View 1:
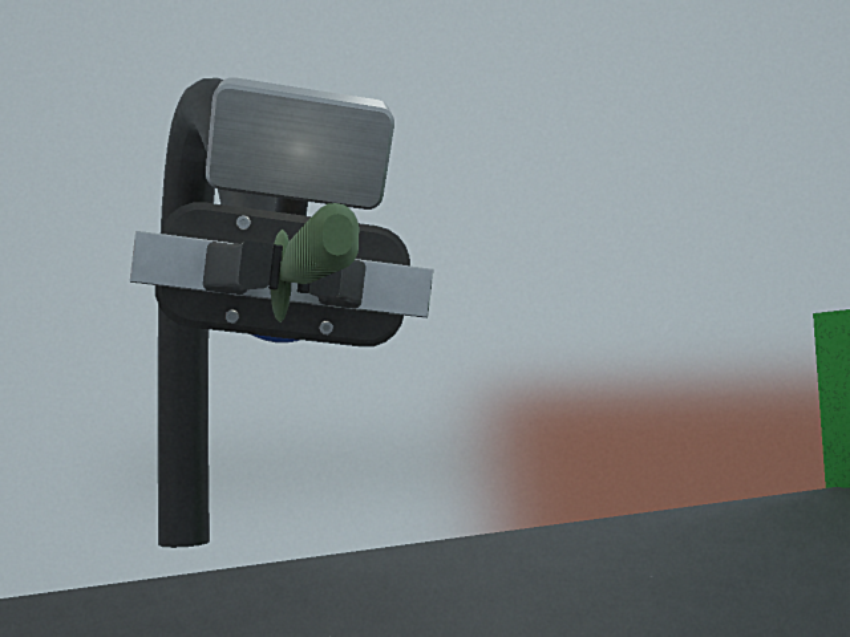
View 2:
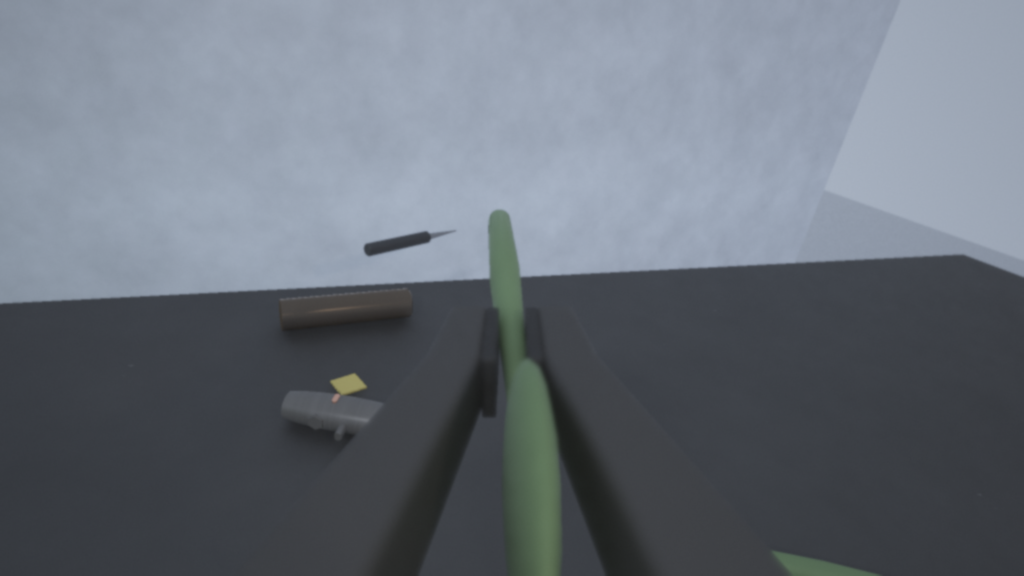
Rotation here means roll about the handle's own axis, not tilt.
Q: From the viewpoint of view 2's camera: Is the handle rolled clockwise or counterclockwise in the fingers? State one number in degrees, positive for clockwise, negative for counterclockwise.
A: 6

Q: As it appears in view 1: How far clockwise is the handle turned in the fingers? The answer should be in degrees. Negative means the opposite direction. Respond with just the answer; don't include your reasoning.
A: -6
